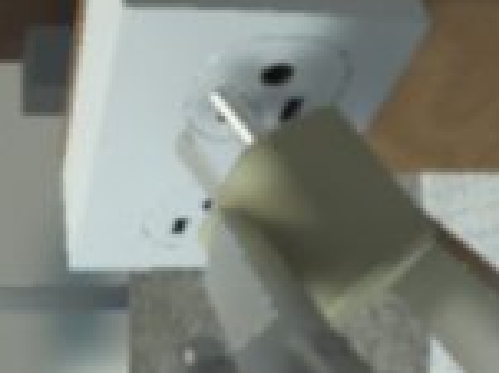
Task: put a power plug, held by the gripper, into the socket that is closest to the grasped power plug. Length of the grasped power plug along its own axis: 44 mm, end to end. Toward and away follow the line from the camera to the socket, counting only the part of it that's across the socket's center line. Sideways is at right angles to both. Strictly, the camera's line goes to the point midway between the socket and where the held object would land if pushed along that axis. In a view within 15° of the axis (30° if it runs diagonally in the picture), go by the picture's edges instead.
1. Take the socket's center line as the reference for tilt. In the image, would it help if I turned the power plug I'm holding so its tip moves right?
Yes
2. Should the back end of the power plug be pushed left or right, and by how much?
Left, 25°
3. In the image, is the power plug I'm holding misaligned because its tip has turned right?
No
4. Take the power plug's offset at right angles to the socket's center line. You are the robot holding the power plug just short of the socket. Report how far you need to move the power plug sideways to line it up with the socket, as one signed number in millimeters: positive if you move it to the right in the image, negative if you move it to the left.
+11 mm
